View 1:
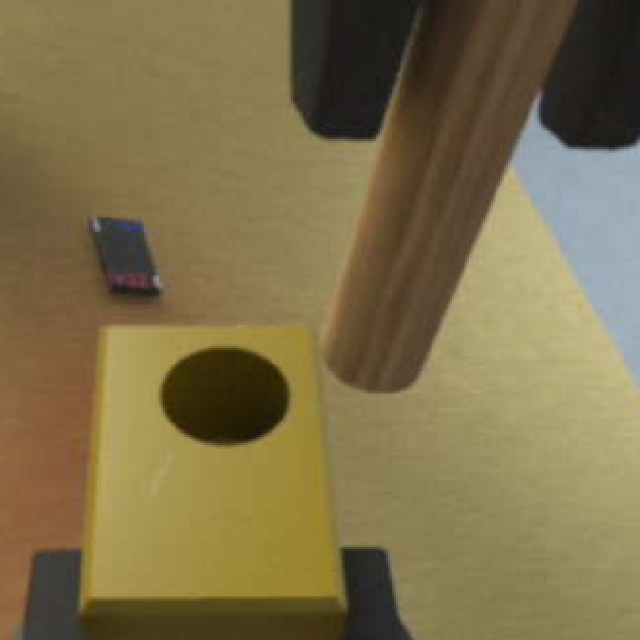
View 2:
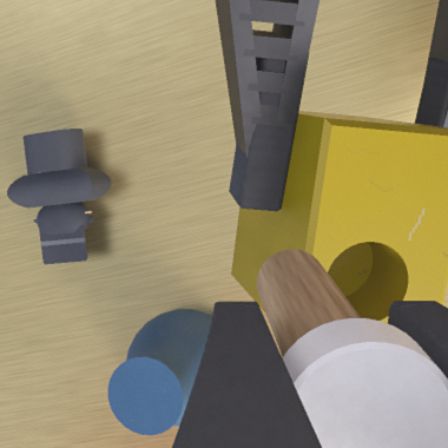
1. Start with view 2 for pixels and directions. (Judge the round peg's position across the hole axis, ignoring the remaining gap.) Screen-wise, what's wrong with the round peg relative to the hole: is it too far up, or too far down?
It's too far up on the screen.

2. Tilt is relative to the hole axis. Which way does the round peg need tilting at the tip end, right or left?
Left

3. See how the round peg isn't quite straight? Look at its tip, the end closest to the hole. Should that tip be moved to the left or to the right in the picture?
Left

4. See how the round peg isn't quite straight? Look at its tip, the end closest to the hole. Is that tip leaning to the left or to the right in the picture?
Right

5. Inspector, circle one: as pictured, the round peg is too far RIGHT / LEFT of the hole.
Left

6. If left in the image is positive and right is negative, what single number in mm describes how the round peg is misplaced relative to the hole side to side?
+14.3 mm
